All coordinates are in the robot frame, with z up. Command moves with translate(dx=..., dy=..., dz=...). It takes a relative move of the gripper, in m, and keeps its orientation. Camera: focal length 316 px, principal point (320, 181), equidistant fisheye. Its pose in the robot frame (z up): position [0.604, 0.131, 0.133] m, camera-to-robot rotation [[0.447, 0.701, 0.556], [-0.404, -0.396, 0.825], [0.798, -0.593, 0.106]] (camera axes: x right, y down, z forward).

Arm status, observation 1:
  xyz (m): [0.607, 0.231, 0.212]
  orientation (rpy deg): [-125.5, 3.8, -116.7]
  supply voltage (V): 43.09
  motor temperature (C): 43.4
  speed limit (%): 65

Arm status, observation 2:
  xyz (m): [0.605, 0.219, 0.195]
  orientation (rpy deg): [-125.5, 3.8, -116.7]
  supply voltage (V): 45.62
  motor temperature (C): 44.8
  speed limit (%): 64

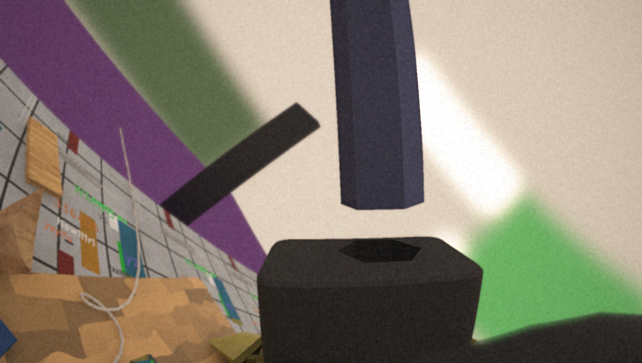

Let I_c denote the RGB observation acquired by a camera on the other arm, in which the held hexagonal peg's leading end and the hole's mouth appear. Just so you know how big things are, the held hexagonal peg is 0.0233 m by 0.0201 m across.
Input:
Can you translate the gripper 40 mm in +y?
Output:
translate(dx=0.000, dy=0.040, dz=0.000)

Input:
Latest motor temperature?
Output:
44.8 C

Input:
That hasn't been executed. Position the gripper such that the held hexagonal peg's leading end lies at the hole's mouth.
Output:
translate(dx=0.010, dy=-0.004, dz=-0.008)
